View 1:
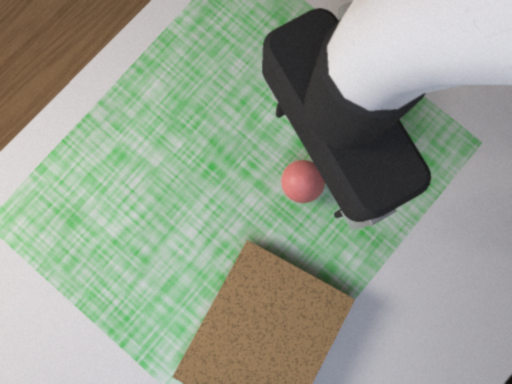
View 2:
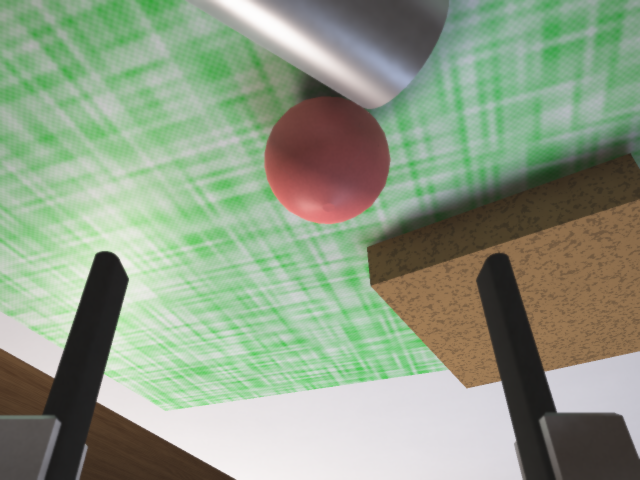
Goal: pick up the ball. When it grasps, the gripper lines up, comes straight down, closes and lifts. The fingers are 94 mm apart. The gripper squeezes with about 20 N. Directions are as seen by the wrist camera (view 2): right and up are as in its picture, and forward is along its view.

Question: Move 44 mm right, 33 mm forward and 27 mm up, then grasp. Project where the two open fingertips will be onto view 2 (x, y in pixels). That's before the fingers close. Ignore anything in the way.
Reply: [298, 178] and [580, 180]

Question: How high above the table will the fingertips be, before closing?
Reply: 29 mm

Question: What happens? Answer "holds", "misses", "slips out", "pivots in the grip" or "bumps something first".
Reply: bumps something first
